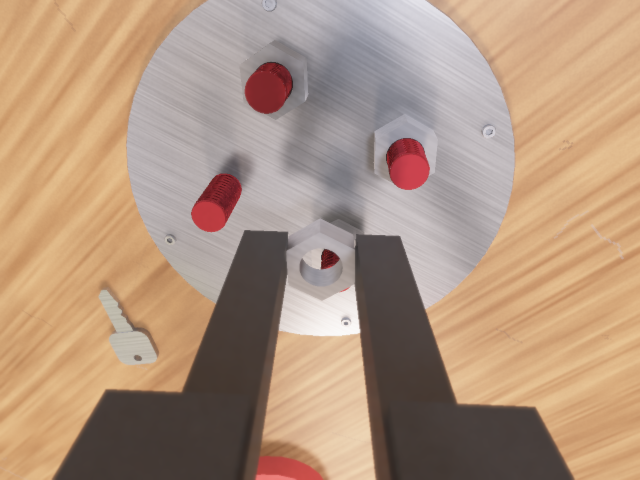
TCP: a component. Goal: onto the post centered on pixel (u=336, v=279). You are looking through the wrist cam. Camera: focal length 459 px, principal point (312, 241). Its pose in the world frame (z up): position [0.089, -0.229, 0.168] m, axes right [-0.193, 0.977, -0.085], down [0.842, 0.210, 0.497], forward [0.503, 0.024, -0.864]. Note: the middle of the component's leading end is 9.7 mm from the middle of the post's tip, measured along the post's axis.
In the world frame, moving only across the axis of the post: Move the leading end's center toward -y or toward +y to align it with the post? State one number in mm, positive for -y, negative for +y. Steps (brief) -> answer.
Move to the right ≈ 5.7 mm, along [-0.13, 0.99, 0.00]
Move further from the camera ≈ 16.3 mm, along [0.99, 0.13, 0.00]
y: 5.7 × 0.99 + 16.3 × 0.13 = 7.8 mm
Answer: -7.8
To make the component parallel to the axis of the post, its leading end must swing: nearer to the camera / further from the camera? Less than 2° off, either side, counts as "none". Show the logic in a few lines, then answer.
If it were straight, the component would be seen about 31° from end-on
It's seen about 27° from end-on
Its tail end leans 31 - 27 = 4° nearer to the camera, so its leading end points further from the camera
Answer: Nearer
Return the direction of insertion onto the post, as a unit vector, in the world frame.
[0.00, 0.00, -1.00]
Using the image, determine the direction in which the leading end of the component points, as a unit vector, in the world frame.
[0.08, -0.04, -1.00]
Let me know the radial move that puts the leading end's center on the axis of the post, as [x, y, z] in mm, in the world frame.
[15.4, 7.8, 0.0]
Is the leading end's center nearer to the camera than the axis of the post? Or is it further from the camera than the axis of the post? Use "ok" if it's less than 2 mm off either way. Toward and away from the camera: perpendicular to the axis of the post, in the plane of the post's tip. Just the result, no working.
Nearer
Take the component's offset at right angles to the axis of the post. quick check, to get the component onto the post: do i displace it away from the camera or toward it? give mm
away from the camera, 16.3 mm
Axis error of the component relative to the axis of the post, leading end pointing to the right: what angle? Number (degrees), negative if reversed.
-3
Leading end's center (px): (321, 251)
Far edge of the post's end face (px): (334, 292)
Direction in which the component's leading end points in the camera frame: [0.03, -0.43, 0.90]
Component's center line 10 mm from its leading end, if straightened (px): (318, 269)
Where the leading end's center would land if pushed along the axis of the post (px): (323, 236)
